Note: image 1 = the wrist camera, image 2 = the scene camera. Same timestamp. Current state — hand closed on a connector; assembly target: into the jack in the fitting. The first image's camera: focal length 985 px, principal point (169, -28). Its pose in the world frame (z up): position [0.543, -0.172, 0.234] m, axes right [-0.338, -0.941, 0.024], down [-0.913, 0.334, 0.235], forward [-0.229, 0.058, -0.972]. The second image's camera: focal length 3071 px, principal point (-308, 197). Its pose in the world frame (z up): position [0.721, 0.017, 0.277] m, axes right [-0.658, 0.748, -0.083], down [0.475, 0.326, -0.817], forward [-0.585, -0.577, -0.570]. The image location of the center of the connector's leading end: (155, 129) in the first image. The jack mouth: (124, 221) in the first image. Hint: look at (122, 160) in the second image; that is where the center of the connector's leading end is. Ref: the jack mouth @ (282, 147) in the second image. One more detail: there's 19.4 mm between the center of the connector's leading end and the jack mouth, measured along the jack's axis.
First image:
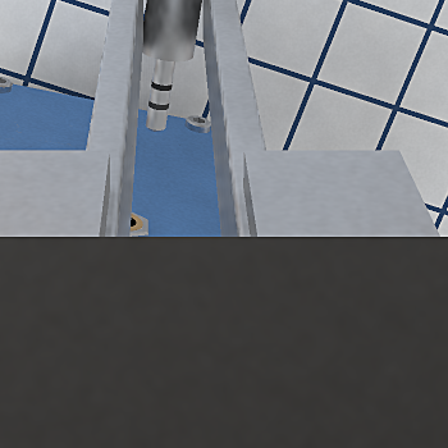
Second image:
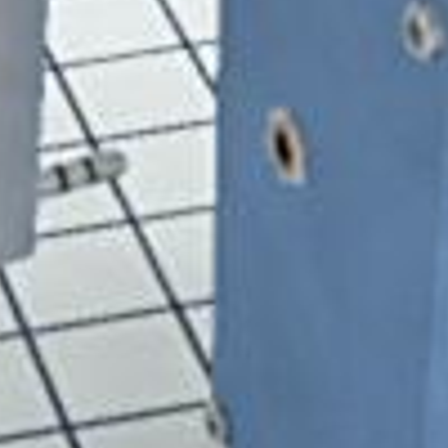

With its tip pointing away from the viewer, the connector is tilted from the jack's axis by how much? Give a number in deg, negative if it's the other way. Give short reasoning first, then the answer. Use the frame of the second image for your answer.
If it were straight, the connector would be seen about 71° from end-on
It's seen about 68° from end-on
Its tail end leans 71 - 68 = 3° toward the viewer, so its tip points away from the viewer
Final answer: 3
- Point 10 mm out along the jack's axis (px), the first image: (136, 170)
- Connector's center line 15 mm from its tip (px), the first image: (167, 46)
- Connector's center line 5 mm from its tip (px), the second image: (83, 172)
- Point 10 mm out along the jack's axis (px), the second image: (203, 167)
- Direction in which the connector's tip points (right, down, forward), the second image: [0.93, -0.26, 0.25]
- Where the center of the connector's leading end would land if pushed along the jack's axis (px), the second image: (278, 123)
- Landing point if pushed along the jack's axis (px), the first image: (131, 229)

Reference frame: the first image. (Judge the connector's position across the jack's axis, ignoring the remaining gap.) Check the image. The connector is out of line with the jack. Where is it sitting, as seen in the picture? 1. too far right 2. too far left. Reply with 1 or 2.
1

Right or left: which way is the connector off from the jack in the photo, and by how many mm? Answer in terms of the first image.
Right, 1.5 mm
